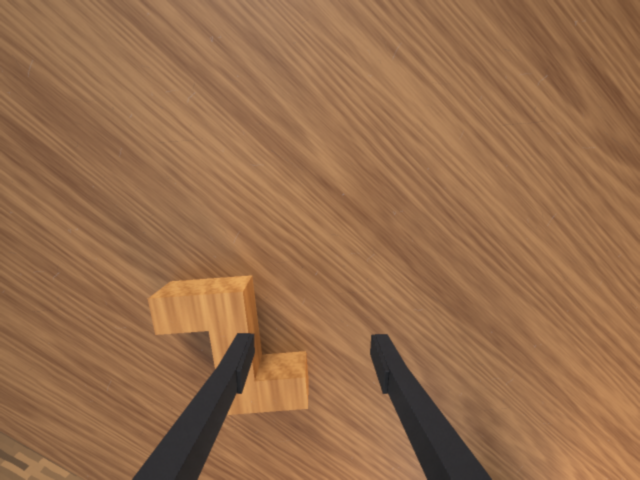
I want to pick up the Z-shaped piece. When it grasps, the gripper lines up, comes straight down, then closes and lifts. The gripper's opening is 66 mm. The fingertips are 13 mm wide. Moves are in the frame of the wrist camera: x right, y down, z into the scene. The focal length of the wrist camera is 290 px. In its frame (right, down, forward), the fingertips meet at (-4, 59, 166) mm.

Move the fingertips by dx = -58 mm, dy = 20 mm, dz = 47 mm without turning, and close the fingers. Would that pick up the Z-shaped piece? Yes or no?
Yes

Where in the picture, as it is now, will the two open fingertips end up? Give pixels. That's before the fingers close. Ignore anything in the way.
(190, 347) and (280, 348)

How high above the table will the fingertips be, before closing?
15 mm
